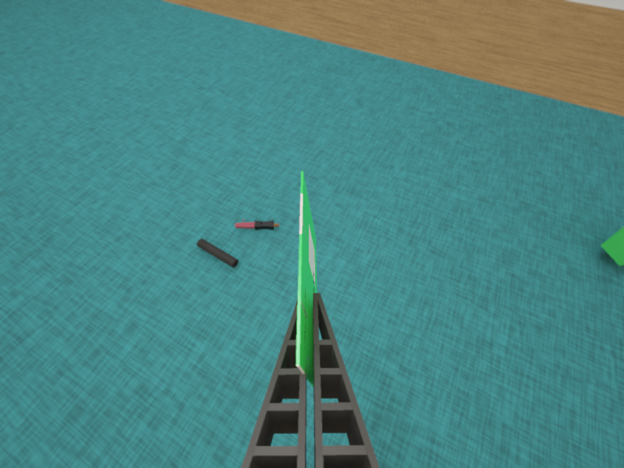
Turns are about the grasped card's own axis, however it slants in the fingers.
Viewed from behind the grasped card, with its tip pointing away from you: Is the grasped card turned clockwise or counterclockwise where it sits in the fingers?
Counterclockwise

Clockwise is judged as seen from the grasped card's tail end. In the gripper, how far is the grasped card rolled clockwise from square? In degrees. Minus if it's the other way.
-7

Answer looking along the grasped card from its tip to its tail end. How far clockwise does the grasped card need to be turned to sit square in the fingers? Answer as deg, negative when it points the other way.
-7
